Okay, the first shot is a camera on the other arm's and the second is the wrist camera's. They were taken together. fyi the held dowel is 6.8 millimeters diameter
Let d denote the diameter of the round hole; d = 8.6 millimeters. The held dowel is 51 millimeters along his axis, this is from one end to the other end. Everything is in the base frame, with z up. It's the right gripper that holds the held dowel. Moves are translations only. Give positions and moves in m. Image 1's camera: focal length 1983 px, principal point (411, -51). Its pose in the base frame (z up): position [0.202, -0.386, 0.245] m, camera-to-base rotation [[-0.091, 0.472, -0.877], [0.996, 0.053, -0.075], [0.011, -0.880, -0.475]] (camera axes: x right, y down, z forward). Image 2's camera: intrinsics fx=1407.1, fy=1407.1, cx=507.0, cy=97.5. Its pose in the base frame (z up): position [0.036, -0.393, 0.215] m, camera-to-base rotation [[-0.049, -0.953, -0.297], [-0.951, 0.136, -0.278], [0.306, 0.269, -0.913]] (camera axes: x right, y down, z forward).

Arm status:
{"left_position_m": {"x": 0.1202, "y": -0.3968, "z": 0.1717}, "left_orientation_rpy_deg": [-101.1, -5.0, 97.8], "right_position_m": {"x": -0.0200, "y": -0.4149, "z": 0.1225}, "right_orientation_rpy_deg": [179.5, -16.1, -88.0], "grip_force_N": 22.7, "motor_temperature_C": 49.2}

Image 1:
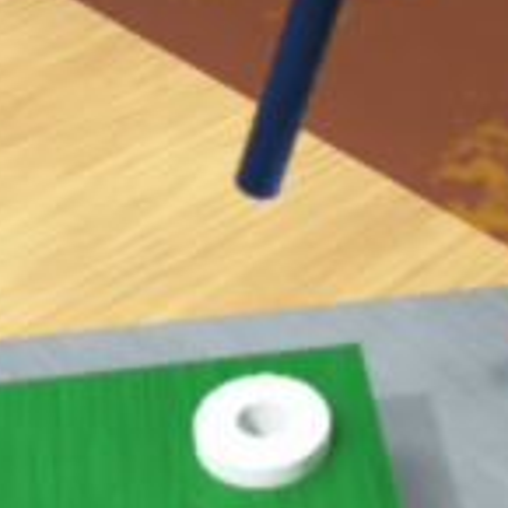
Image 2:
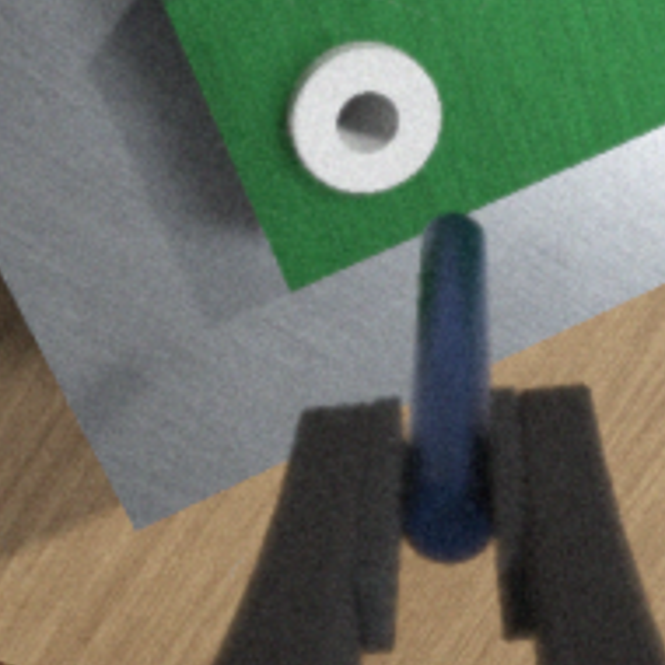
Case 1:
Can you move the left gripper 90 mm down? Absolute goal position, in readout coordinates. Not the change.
{"x": 0.1202, "y": -0.3968, "z": 0.0817}
